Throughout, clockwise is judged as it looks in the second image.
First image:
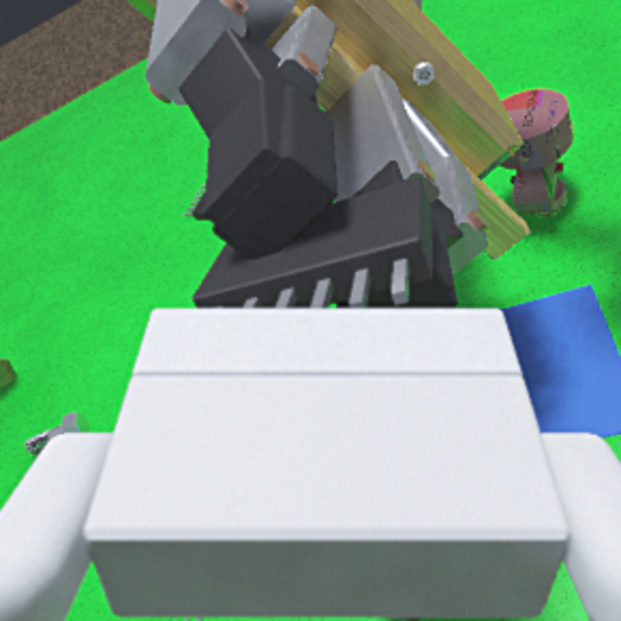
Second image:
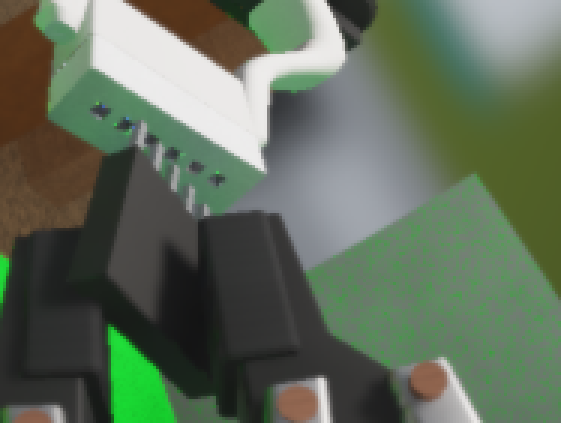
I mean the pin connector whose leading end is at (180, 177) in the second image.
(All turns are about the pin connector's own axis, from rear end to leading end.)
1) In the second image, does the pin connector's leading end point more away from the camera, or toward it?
away
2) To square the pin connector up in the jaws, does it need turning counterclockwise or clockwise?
clockwise
